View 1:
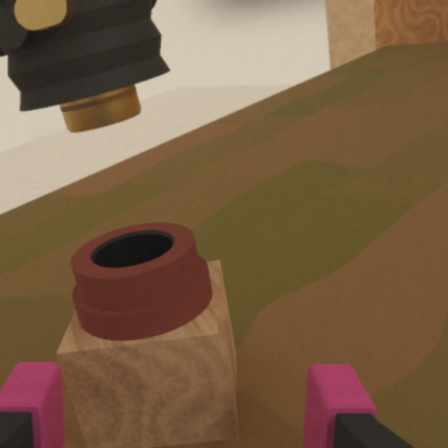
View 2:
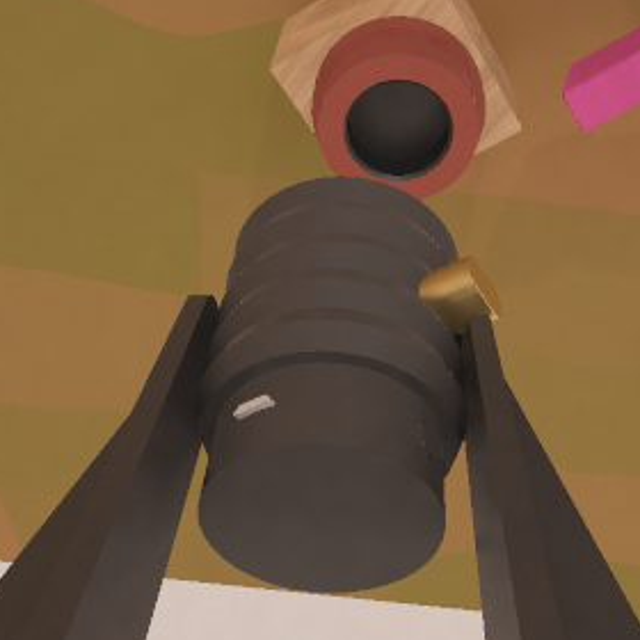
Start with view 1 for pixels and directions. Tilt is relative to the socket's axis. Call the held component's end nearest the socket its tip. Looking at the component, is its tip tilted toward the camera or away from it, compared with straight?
toward
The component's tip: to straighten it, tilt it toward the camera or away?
Away, by 4.5°.
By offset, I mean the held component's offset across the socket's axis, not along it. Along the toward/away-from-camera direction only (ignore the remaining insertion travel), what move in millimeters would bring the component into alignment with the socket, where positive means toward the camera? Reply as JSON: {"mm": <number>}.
{"mm": 11.0}
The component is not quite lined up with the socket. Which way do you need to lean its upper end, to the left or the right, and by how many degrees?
To the right, 3.1°
